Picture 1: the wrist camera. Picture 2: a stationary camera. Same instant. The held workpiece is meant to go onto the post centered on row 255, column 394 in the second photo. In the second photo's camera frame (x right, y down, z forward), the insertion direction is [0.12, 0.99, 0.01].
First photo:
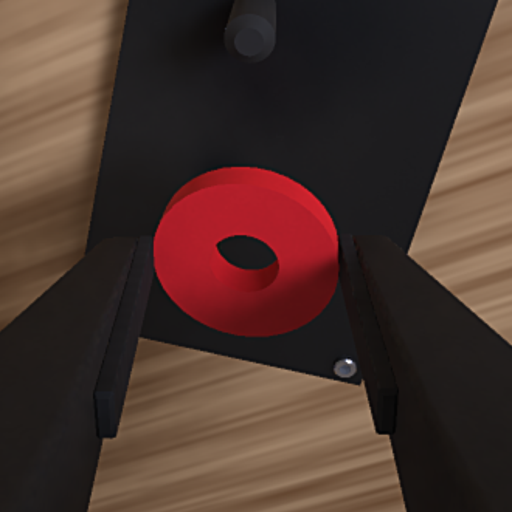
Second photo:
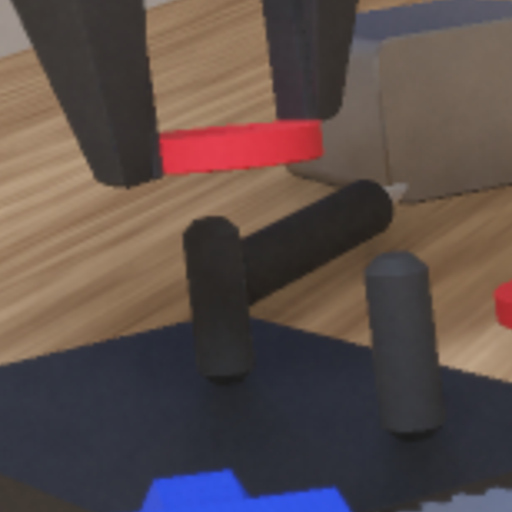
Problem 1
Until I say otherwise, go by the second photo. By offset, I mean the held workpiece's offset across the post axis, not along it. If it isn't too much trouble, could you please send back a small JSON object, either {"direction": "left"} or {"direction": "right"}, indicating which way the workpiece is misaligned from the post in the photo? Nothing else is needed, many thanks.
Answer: {"direction": "left"}
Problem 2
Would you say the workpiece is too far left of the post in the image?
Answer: Yes
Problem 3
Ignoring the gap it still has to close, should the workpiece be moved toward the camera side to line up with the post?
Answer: Yes
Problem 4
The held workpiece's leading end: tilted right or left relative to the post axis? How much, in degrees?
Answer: left, 1°
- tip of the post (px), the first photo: (249, 42)
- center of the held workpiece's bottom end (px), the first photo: (248, 243)
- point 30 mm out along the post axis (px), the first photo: (235, 121)
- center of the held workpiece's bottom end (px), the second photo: (222, 164)
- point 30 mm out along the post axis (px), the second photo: (368, 30)
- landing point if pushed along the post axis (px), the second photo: (231, 241)
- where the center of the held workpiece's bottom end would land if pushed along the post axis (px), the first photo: (251, 204)
